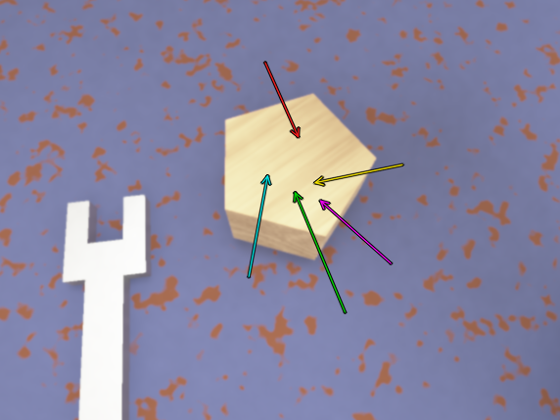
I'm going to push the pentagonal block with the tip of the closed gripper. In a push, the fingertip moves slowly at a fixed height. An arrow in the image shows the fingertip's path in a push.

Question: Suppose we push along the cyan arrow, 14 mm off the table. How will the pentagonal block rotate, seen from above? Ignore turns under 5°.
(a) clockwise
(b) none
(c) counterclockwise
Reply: a
